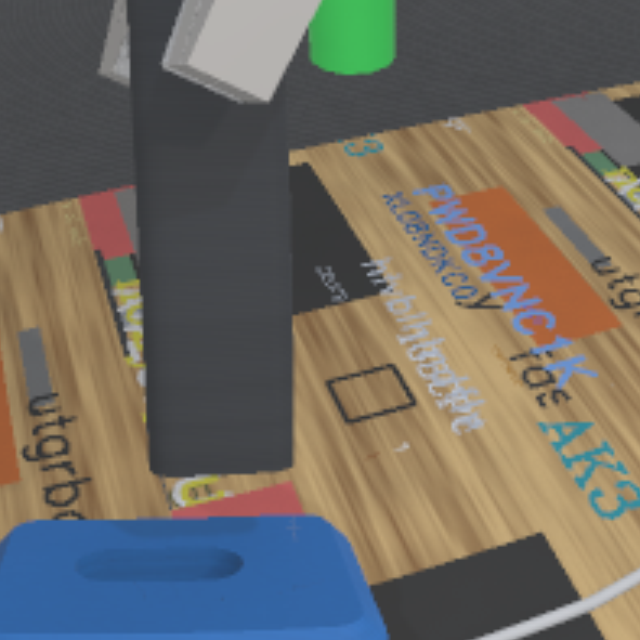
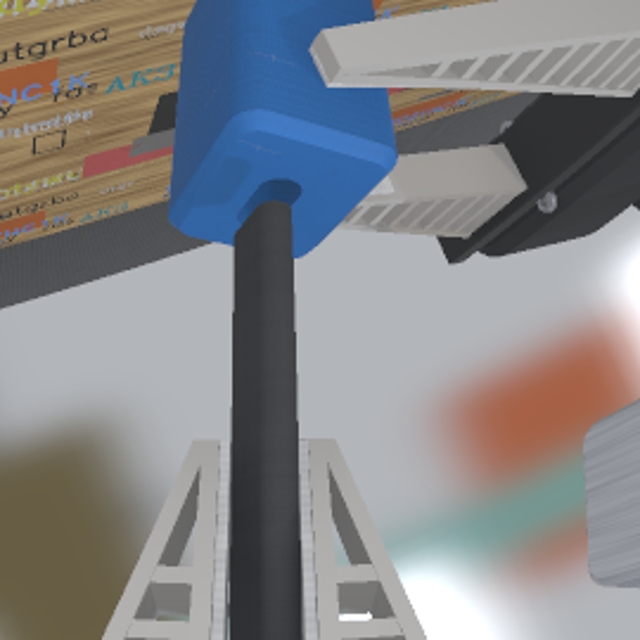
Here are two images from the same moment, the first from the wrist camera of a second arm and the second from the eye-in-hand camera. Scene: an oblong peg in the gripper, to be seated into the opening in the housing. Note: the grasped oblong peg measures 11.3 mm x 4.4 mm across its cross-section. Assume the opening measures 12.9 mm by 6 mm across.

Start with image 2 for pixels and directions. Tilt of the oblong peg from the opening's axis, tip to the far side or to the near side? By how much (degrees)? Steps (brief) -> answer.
If it were straight, the oblong peg would be seen about 58° from end-on
It's seen about 59° from end-on
Its tail end leans 59 - 58 = 1° to the far side, so its tip points to the near side
Final answer: near side, 1 deg
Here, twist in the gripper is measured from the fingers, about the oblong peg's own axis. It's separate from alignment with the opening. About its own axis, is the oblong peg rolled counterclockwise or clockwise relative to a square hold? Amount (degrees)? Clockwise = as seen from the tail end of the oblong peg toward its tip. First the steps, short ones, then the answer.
Across its tip, its midline runs from (245, 220) to (278, 227)
Square in the fingers, that would run from (244, 224) to (279, 223)
So it's rolled about 24° clockwise
Final answer: clockwise, 24 deg
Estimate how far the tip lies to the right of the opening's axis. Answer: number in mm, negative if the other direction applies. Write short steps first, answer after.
Tip at (262, 223), opening at (268, 204)
Gap along the axis ≈ 6.8 mm
Pushed straight in, it lands at (261, 179)
Its miss has a component of 6.6 px left
Scale that way ≈ 7.51 px/mm
Offset = 6.6 / 7.51 = 0.9 mm
Final answer: -0.9
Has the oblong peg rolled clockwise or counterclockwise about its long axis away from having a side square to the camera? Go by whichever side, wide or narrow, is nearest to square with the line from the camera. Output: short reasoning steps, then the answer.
Across its tip, its midline runs from (245, 220) to (278, 227)
Square to the camera, that would run from (244, 224) to (279, 223)
So it's rolled about 24° clockwise
Final answer: clockwise
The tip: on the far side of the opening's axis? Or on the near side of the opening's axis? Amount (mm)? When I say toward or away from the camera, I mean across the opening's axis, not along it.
near side, 6.0 mm
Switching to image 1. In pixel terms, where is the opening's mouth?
(158, 564)
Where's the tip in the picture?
(222, 465)
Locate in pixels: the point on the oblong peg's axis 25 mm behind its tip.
(210, 138)
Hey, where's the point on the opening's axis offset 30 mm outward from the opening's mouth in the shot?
(148, 167)
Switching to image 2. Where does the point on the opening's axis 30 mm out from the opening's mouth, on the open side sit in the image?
(270, 417)
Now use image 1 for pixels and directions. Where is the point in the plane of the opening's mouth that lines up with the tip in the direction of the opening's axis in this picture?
(222, 545)
